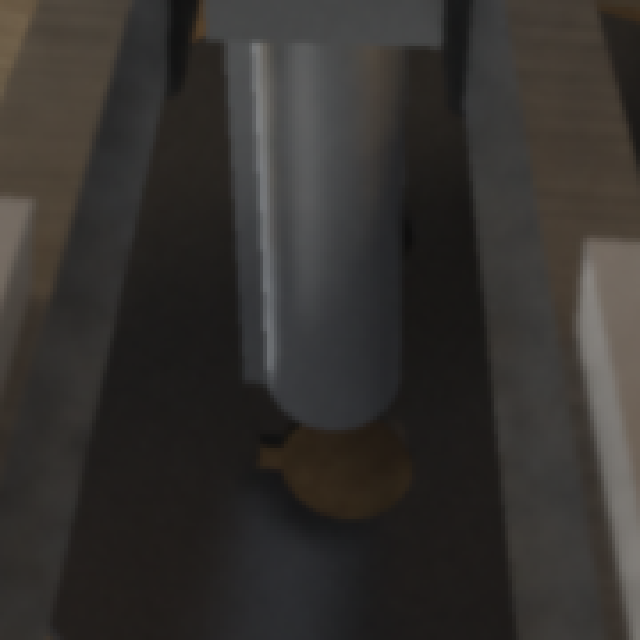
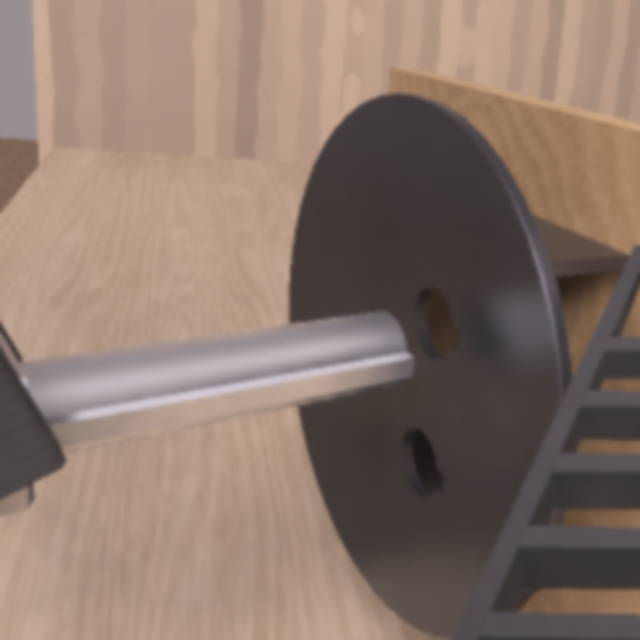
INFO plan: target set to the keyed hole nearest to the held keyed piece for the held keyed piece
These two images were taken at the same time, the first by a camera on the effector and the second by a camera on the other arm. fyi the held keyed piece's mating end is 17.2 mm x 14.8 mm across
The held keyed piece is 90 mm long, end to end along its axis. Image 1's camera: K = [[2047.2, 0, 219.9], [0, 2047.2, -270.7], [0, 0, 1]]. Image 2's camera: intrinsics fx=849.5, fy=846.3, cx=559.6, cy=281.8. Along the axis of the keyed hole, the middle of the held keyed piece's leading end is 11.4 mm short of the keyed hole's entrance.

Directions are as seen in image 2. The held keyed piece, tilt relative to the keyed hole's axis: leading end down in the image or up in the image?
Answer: Up
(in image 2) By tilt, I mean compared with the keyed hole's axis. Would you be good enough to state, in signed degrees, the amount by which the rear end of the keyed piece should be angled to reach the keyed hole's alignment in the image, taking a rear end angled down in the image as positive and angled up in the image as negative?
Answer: -1.6°
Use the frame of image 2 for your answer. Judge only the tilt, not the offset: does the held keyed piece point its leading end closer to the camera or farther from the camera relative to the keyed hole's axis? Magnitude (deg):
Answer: Farther, 2.5°
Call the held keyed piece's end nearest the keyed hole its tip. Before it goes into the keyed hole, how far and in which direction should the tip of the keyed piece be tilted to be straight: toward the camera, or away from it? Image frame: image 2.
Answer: 2.5° toward the camera
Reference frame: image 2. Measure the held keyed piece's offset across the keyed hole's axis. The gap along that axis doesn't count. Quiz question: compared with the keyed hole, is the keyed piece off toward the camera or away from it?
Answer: Toward it
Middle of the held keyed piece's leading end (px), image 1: [333, 371]
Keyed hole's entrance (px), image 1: [347, 456]
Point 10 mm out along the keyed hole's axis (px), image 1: [351, 405]
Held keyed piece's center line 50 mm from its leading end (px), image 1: [329, 59]
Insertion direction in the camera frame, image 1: [-0.01, 0.78, 0.62]
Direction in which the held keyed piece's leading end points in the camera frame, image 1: [0.04, 0.79, 0.61]
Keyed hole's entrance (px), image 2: [432, 323]
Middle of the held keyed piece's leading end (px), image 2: [386, 348]
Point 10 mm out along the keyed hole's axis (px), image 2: [389, 328]
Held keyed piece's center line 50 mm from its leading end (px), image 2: [107, 397]
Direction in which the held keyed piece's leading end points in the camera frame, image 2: [0.74, -0.10, 0.66]
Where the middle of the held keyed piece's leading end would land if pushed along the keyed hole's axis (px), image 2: [436, 341]
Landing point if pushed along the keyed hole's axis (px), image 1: [328, 430]
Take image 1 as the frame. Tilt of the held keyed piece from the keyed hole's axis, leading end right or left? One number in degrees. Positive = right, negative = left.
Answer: 3.0
